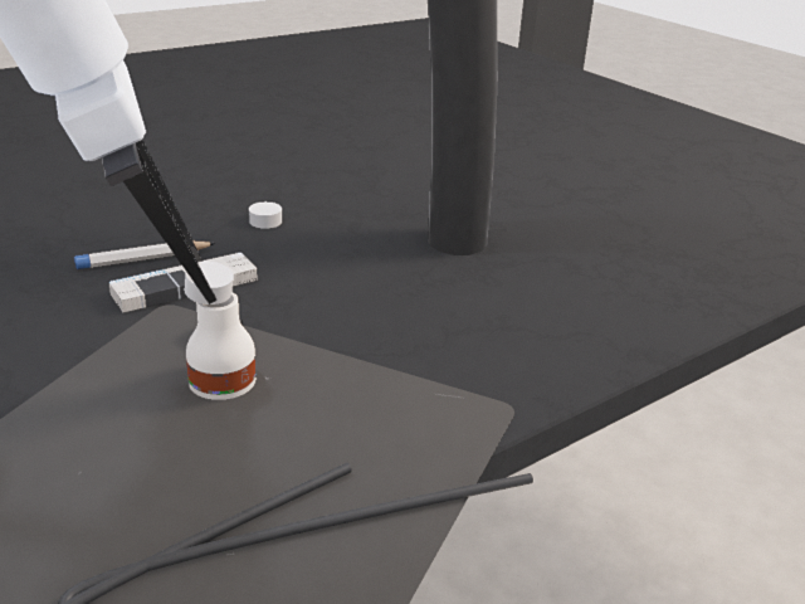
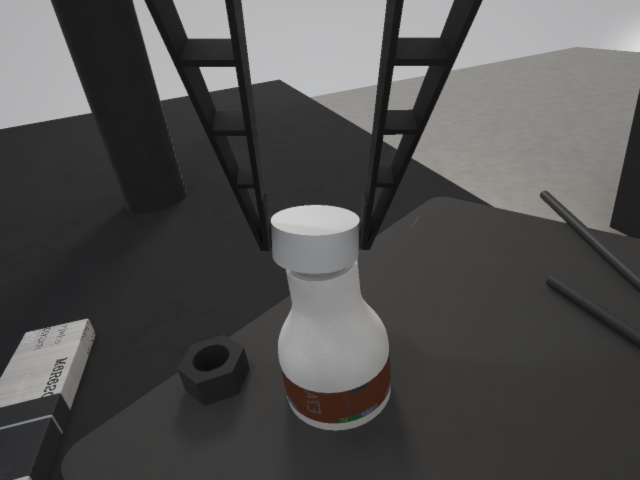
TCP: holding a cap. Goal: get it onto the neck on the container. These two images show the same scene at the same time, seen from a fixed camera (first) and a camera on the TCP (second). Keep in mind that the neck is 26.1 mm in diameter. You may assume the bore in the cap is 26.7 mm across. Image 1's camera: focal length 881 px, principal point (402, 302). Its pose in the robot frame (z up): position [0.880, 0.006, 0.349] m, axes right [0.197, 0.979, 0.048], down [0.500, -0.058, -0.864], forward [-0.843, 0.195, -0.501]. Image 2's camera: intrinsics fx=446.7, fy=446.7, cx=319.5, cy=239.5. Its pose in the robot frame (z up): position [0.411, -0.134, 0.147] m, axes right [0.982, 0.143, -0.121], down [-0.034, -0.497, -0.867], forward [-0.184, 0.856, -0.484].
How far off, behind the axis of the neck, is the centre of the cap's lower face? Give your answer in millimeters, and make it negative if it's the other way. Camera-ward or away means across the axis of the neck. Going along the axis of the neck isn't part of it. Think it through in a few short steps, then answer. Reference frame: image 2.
Image 2: bottom at (315, 254), neck at (321, 261)
Image 1: bottom at (208, 291), neck at (217, 299)
Let g be the gap along the axis, d the offset away from image 2's camera, and s the offset to the right in image 2
s ≈ -1.6 mm
In image 2 it looks 2.4 mm out along the axis: 0.85 g + 0.52 d = 2.4
In image 1 it looks -5.2 mm across the axis (right is positive): 0.98 d + 0.21 s = -5.2
Solving: g = 5.9 mm, d = -5.0 mm
So: -5.0
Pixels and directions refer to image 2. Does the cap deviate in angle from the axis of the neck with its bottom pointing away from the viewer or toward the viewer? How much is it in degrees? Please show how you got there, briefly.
If it were straight, the cap would be seen about 59° from end-on
It's seen about 66° from end-on
Its rear end leans 66 - 59 = 7° away from the viewer, so its bottom points toward the viewer
So: Toward, 7 deg
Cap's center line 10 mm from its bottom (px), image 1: (209, 278)
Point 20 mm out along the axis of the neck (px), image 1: (215, 271)
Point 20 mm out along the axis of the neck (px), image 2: (313, 211)
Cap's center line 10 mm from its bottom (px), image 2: (315, 227)
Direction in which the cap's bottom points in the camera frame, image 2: [0.00, 0.92, 0.38]
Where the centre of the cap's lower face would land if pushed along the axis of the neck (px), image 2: (317, 269)
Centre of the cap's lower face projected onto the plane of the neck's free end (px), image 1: (208, 299)
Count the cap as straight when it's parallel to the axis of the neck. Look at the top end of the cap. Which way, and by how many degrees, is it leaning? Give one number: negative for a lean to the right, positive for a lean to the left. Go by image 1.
-7°
